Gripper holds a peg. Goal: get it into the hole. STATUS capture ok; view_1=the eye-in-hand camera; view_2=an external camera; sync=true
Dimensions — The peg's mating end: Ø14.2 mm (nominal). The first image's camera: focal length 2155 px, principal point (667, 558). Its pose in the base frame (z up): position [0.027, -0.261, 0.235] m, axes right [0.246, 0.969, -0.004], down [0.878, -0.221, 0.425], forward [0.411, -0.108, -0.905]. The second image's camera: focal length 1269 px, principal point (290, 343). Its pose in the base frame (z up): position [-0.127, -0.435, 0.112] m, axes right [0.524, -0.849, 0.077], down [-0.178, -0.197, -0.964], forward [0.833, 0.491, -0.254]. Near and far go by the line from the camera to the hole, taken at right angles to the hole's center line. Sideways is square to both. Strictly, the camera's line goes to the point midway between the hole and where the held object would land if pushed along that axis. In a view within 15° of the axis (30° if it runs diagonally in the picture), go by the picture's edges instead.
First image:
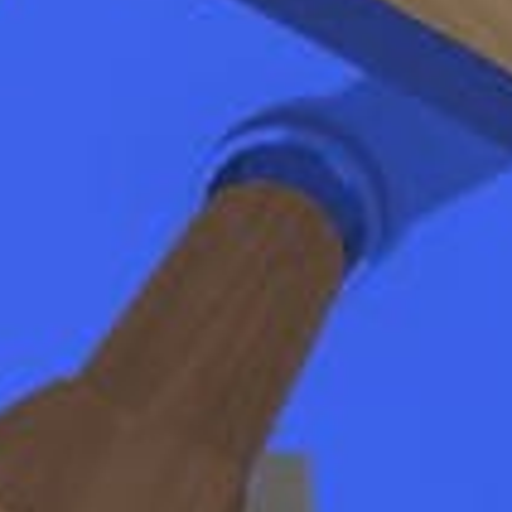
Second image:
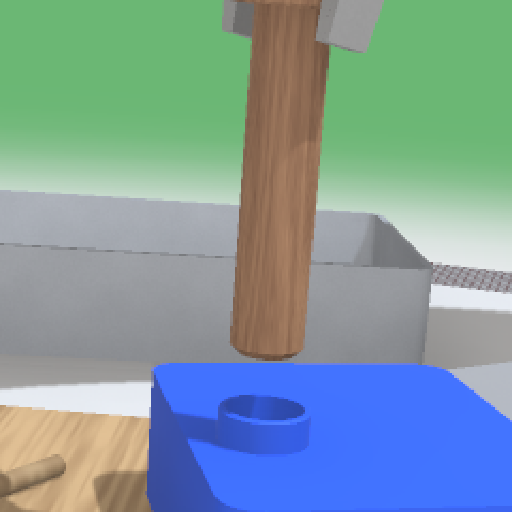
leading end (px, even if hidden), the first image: (268, 253)
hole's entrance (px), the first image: (284, 222)
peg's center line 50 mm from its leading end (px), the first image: (140, 466)
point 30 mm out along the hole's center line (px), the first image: (224, 325)
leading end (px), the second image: (266, 352)
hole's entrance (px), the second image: (265, 407)
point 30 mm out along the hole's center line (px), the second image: (276, 256)
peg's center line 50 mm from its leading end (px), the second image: (287, 88)
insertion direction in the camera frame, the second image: [-0.08, 0.96, 0.25]
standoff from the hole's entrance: 11 mm
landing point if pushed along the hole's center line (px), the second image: (262, 407)
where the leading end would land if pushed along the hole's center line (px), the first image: (288, 218)
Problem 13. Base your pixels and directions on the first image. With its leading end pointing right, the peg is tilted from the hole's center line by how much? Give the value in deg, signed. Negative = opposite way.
+0.3
